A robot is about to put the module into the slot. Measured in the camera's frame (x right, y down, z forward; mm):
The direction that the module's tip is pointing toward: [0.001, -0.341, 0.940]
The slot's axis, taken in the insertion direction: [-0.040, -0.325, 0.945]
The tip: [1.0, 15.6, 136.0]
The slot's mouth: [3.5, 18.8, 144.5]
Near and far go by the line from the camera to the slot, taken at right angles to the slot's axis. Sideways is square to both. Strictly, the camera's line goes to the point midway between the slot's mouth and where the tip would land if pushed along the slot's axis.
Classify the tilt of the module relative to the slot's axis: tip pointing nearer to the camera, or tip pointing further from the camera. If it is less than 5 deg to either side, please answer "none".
none
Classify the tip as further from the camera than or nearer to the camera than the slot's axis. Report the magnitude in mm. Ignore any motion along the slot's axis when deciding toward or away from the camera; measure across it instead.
6.1 mm nearer
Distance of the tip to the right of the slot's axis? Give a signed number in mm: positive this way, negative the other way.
-2.1
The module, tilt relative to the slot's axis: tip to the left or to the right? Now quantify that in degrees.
2.5 deg right
